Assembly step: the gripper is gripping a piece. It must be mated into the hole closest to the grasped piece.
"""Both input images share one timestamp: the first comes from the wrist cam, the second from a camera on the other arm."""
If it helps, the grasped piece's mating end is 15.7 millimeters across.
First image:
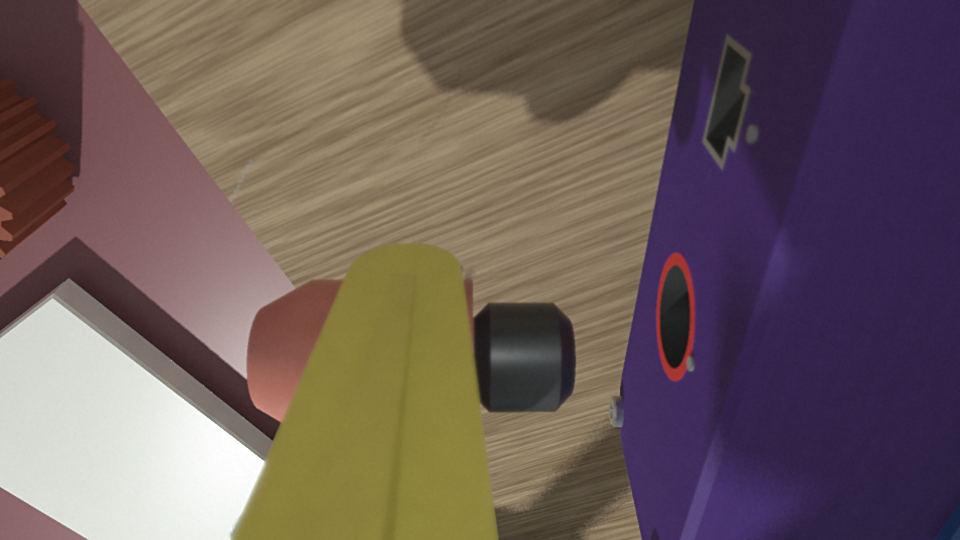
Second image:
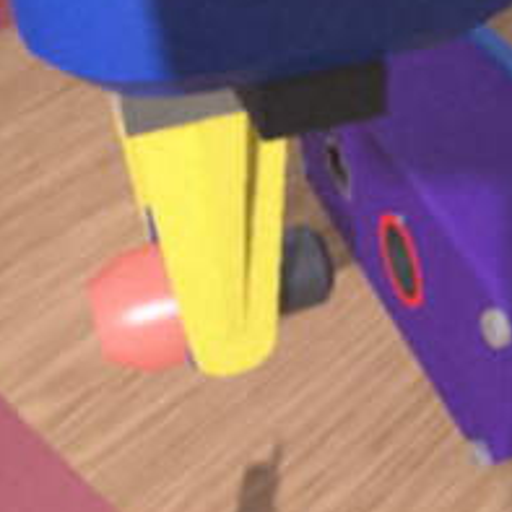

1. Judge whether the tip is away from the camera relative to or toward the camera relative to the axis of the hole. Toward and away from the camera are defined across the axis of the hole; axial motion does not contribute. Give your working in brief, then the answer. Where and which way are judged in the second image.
The second image: tip at (324, 261), hole at (400, 260)
The first image: tip at (569, 356), hole at (674, 316)
Let g be the gap along the axis, d the offset away from the second image's camera, and s the offset downward in the second image
s ≈ -4.2 mm
In the second image it looks 13.6 mm out along the axis: 0.95 g + 0.31 d = 13.6
In the first image it looks 6.3 mm across the axis (down is positive): -0.99 d + 0.15 s = 6.3
Solving: g = 16.6 mm, d = -7.0 mm
=> Toward
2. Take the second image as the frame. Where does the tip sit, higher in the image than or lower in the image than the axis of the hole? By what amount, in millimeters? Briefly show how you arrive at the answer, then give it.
Tip at (324, 261), hole at (400, 260)
Gap along the axis ≈ 16.6 mm
Pushed straight in, it lands at (404, 237)
Its miss has a component of 21.4 px up in the image
Scale that way ≈ 5.11 px/mm
Offset = 21.4 / 5.11 = 4.2 mm
=> Higher, 4.2 mm
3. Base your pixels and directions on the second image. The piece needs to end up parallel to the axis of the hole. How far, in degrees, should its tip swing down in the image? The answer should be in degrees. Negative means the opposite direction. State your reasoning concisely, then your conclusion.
Tip at (324, 261)
30 mm back along its center line: (169, 303)
If it were straight, that would be at (170, 306)
The difference has a component of 3.8 px up in the image
At about 5.54 px/mm, that's 3.8 / 5.54 = 0.7 mm
Its rear end leans asin(0.7 / 30) = 1° that way, so its tip points down in the image
=> -1
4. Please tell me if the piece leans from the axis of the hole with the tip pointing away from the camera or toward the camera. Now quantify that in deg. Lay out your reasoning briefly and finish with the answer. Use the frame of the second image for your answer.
If it were straight, the piece would be seen about 77° from end-on
It's seen about 75° from end-on
Its rear end leans 77 - 75 = 2° toward the camera, so its tip points away from the camera
=> Away, 2°
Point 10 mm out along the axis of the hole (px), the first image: (608, 314)
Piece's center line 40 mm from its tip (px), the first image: (290, 357)
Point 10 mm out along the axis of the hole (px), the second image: (354, 275)
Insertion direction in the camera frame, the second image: [0.92, -0.27, 0.27]
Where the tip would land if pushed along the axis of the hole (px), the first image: (684, 360)
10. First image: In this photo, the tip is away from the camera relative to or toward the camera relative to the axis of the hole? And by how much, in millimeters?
Toward, 5.0 mm
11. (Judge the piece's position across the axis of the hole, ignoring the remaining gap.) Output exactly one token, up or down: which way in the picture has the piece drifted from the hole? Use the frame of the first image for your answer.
down
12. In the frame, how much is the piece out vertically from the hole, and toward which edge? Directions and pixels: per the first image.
6.4 mm, toward the bottom edge
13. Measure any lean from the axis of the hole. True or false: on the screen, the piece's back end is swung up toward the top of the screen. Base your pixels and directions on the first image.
False
